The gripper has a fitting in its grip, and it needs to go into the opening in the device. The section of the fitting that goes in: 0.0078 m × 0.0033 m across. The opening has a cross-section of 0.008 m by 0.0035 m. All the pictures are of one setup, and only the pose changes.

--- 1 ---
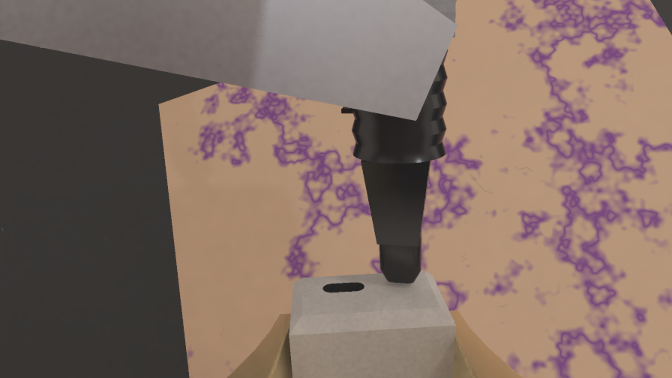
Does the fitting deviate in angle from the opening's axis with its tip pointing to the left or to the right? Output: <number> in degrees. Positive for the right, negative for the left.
0.7

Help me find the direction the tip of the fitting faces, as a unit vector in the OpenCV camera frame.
[0.06, 0.94, 0.34]

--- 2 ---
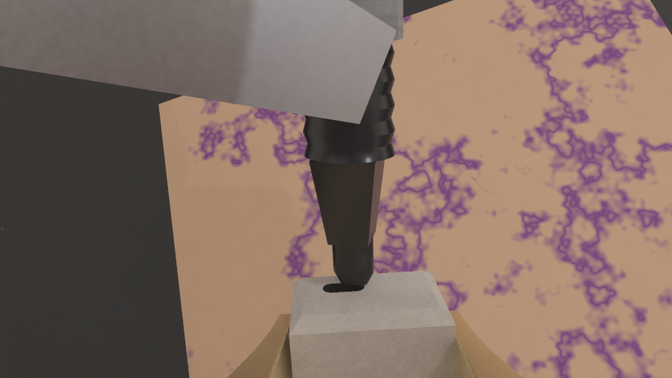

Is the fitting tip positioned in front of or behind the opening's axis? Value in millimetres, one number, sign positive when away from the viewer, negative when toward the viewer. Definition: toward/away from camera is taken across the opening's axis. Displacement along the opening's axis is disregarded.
0.0

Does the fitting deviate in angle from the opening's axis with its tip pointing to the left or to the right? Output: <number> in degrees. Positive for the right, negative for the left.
0.0

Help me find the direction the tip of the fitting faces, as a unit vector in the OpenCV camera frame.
[0.04, 0.95, 0.32]

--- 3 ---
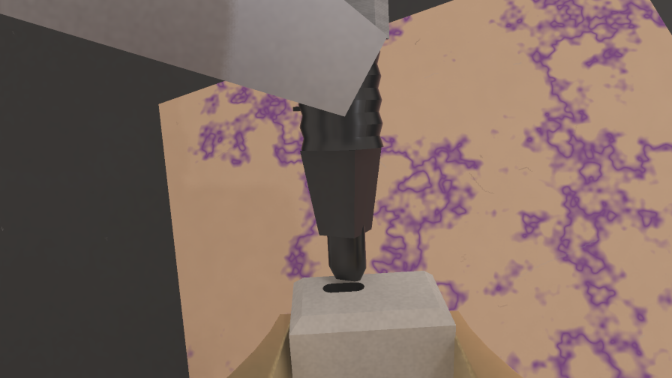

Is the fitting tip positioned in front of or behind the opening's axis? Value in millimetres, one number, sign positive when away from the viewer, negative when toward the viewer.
1.2

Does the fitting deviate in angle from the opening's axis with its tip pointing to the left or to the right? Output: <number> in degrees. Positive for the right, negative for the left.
0.3

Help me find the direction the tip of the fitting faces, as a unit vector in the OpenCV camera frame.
[0.05, 0.99, 0.15]
